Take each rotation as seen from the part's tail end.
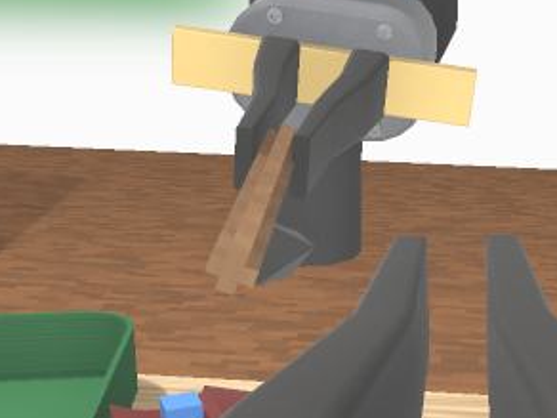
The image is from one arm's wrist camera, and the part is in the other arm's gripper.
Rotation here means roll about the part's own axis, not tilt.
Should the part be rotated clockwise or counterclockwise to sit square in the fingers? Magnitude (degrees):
clockwise, 16 deg

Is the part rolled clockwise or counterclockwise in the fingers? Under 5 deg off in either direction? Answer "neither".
counterclockwise
